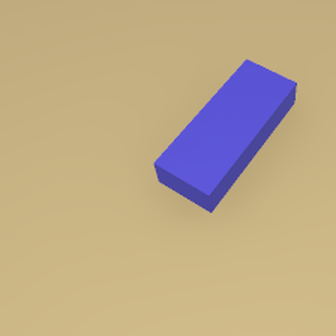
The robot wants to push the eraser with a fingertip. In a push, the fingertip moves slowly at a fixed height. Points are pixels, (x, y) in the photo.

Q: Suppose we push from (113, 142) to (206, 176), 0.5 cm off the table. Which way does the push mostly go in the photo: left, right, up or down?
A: right

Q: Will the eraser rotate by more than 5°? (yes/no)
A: yes
